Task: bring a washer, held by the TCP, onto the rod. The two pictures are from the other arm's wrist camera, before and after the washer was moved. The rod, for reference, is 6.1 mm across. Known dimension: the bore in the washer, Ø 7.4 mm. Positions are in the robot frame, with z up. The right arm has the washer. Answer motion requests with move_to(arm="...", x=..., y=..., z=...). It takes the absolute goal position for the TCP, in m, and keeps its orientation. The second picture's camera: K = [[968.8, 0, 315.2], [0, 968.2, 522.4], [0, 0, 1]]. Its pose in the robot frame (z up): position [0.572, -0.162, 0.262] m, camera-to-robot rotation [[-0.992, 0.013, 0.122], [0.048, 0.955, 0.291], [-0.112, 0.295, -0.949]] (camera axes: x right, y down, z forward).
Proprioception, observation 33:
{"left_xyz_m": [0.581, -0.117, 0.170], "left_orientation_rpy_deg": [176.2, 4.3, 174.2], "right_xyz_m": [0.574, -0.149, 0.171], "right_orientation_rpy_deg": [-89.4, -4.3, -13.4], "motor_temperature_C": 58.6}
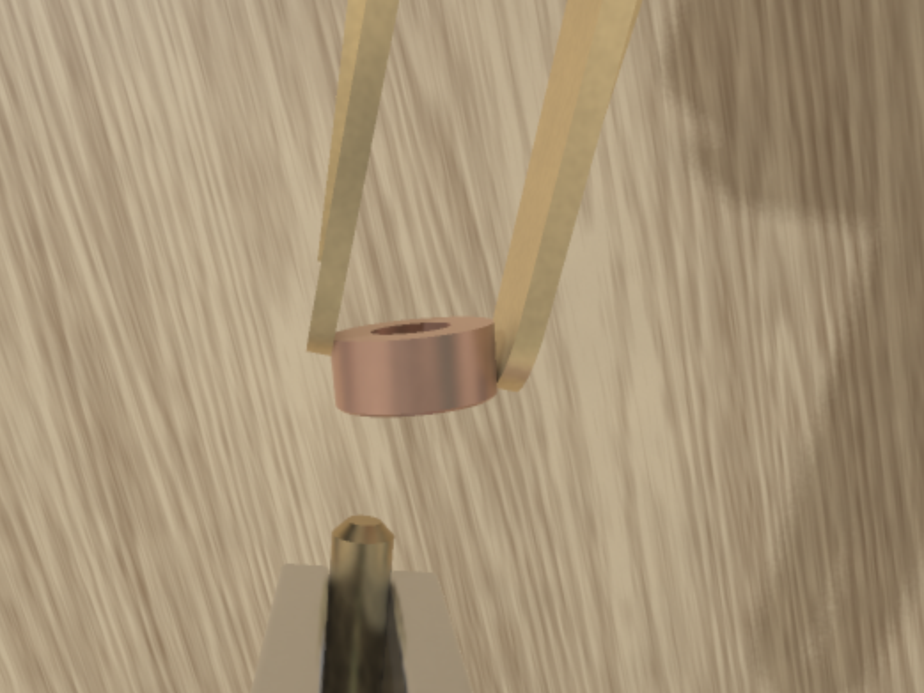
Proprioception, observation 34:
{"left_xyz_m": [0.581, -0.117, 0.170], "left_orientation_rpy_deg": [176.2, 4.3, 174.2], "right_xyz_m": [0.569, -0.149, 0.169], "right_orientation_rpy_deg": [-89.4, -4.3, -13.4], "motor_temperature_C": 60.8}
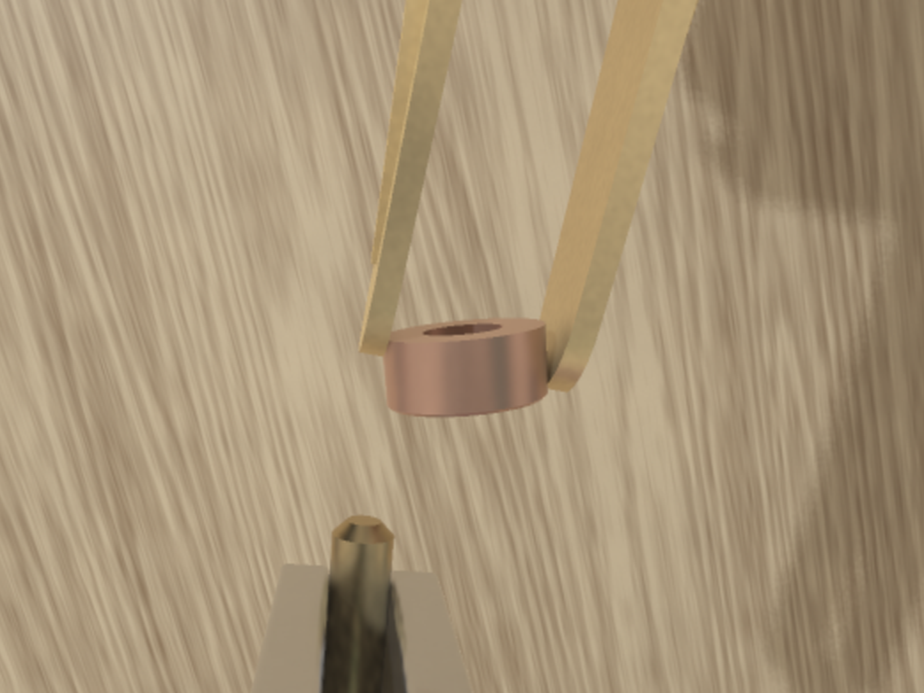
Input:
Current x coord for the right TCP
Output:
0.569

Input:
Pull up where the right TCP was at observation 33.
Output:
[0.574, -0.149, 0.171]

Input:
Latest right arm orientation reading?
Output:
[-89.4, -4.3, -13.4]
